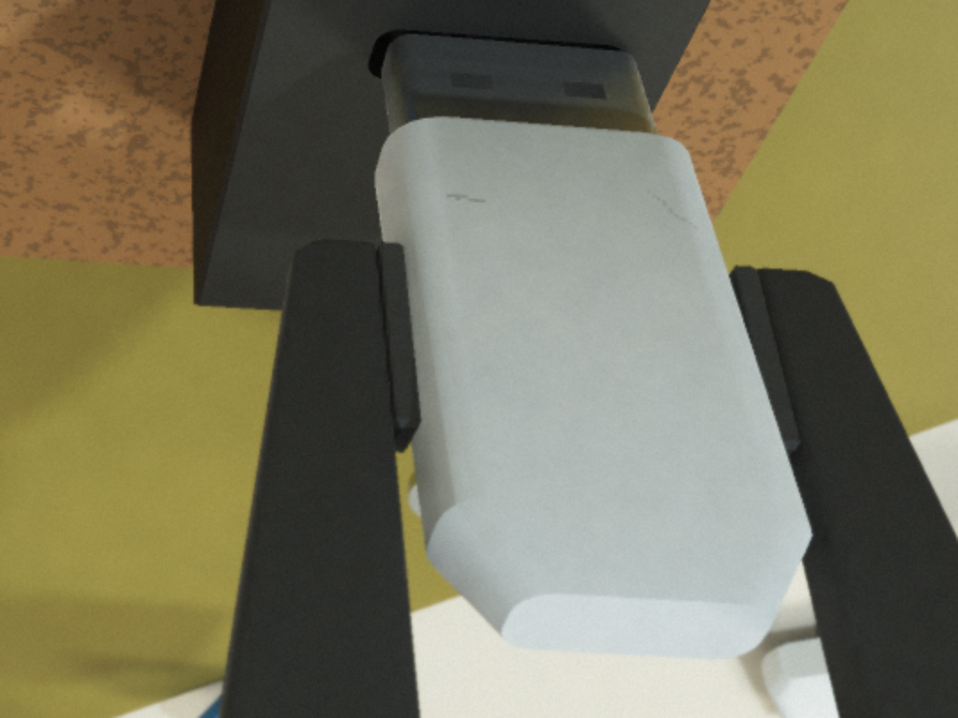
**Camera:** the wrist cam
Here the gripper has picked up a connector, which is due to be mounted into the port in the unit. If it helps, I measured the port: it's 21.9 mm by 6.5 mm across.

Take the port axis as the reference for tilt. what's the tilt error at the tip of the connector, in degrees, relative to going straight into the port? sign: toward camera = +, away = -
-6°
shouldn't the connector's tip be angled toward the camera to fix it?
yes
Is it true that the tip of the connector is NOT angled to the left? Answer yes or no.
no
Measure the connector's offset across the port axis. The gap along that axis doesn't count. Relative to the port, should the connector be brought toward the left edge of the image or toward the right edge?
It should be brought toward the left edge.
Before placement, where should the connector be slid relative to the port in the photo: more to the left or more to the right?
It should be slid more to the left.
